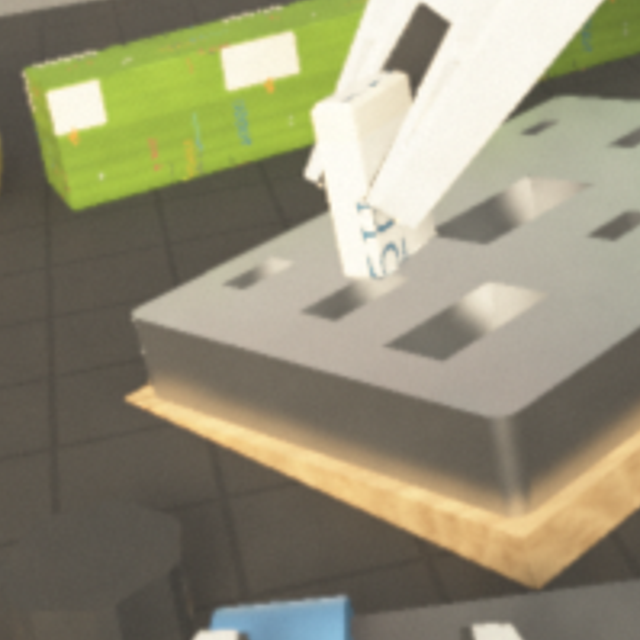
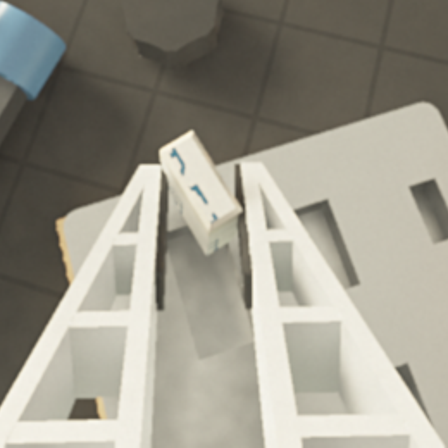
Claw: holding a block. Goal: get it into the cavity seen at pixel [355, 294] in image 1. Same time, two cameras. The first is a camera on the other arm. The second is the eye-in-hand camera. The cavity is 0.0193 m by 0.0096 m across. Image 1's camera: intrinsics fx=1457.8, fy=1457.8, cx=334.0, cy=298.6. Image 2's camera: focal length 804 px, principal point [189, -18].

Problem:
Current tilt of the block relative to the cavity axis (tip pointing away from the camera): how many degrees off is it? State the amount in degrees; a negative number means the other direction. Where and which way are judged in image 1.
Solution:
0
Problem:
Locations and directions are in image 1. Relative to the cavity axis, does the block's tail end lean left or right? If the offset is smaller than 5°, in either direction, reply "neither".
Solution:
neither
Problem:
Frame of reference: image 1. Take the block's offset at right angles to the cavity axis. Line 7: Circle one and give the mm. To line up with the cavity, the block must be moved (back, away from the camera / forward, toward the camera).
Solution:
Back, away from the camera, 27 mm
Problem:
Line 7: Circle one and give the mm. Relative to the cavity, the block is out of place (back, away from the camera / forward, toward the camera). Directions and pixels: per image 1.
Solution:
Forward, toward the camera, 27 mm
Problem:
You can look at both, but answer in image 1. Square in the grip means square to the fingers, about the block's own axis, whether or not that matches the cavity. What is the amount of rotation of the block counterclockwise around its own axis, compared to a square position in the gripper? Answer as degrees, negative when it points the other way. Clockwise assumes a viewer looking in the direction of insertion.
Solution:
+30
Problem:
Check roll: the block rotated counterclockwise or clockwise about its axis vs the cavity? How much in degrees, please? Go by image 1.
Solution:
14° counterclockwise
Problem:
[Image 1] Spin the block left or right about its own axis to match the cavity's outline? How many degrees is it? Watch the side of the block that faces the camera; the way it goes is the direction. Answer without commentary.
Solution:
14° left
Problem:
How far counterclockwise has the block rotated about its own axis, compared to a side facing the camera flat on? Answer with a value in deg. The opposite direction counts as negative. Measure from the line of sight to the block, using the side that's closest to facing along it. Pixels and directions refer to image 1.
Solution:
-33
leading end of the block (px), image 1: [392, 259]
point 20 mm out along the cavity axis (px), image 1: [334, 189]
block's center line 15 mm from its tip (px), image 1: [374, 168]
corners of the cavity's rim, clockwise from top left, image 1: [298, 312], [373, 270], [411, 278], [335, 321]
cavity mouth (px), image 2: [323, 246]
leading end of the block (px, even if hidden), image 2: [199, 211]
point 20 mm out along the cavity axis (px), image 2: [337, 230]
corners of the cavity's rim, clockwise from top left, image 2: [288, 211], [327, 198], [361, 284], [319, 298]
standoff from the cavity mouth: 16 mm
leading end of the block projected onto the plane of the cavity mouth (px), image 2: [199, 225]
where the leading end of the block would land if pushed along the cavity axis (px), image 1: [409, 349]
